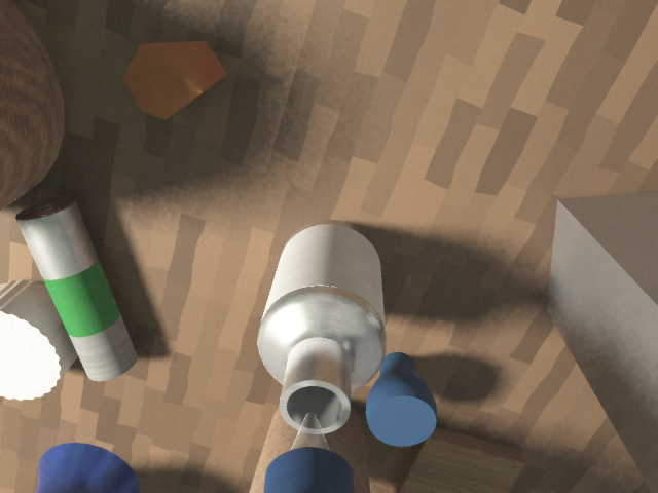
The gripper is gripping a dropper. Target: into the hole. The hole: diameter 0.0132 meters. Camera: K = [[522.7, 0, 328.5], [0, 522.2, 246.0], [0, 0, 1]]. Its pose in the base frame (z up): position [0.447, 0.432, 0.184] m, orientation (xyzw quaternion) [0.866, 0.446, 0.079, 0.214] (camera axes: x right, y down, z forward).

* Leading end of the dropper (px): x=310, y=416
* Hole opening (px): x=314, y=408
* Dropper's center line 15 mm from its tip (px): x=309, y=472
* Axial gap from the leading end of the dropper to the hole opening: 1.5 mm
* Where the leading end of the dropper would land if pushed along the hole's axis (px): x=311, y=411
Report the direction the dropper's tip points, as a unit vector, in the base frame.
[-0.09, -0.02, -1.00]
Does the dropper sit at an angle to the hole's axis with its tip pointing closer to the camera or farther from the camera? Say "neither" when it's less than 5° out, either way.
neither
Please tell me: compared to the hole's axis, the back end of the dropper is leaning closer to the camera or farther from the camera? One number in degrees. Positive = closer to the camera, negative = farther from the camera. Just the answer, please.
-3
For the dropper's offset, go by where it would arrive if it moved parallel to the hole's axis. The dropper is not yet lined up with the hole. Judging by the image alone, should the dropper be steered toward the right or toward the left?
Toward the right
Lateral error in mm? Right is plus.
-0.7 mm
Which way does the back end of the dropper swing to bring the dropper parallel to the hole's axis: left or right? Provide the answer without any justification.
Left
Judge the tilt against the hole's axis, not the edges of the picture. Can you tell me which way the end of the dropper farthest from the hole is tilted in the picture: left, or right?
Right
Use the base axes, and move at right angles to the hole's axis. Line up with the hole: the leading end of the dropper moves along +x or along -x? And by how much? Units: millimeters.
-x, 0.4 mm
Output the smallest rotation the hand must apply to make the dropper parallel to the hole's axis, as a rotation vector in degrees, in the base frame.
[1, -5, 0]
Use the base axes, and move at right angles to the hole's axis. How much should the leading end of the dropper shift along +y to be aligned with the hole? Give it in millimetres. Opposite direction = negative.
+1.2
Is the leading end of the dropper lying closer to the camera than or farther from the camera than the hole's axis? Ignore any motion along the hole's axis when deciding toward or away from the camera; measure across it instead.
Farther
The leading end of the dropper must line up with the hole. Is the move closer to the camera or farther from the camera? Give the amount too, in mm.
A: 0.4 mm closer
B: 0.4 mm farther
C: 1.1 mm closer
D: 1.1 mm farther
C
